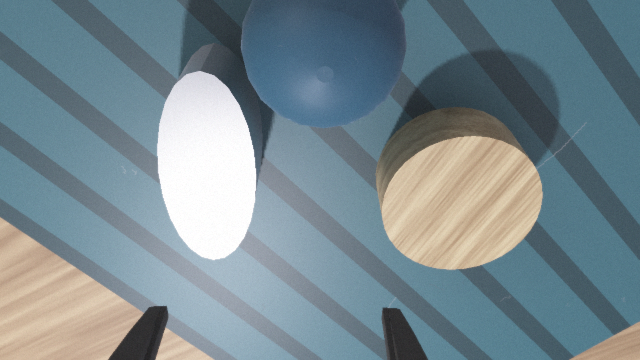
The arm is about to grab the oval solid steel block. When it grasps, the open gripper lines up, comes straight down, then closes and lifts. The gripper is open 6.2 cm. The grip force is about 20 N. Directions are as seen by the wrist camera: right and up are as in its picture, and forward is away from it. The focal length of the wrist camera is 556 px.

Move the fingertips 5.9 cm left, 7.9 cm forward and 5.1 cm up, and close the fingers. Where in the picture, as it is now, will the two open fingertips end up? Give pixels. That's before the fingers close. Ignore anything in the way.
[82, 150] and [225, 152]

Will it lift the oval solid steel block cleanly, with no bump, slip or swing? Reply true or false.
false
